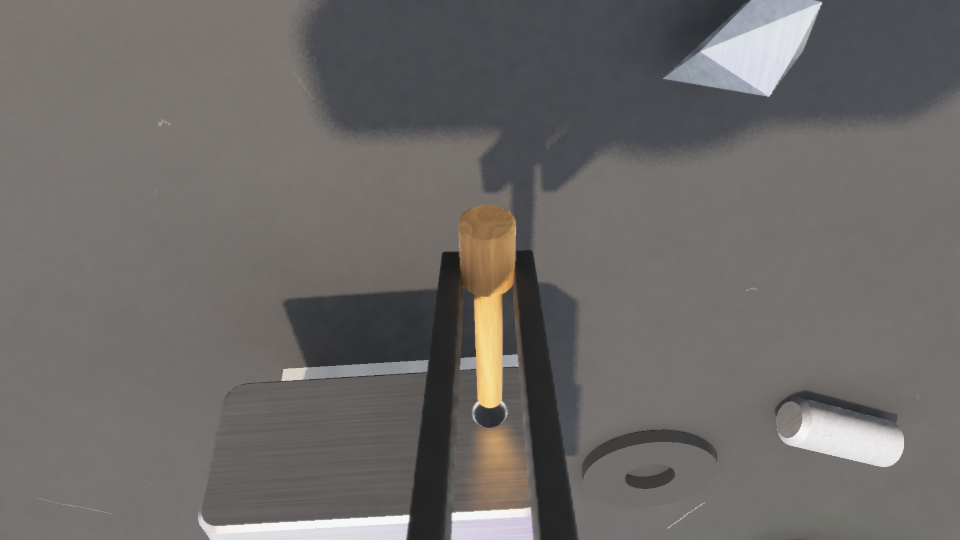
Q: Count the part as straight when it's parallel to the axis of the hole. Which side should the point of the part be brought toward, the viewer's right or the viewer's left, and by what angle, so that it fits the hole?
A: The viewer's right, 3°
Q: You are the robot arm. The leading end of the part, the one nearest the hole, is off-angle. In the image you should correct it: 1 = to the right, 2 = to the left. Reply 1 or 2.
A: 1
